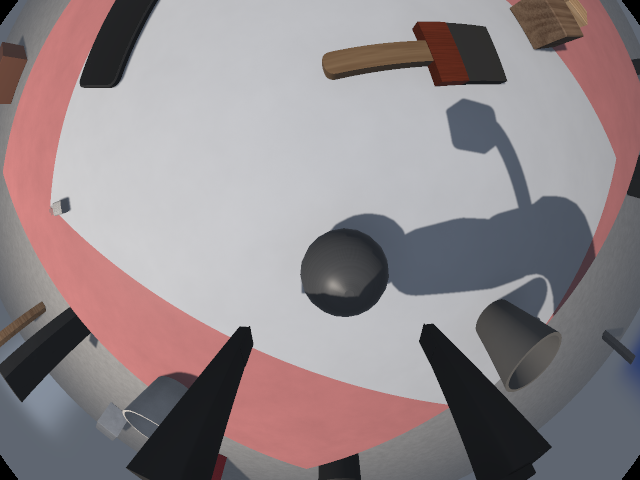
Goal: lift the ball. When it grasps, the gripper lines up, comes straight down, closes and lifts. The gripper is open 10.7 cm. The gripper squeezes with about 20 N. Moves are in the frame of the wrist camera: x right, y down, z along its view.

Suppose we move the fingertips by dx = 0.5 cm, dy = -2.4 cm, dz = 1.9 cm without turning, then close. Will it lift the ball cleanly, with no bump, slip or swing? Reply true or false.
true

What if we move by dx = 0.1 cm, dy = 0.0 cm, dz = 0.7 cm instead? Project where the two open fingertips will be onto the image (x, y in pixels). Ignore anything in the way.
(256, 331) and (418, 328)

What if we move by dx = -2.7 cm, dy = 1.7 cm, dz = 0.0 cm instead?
(216, 354) and (379, 359)
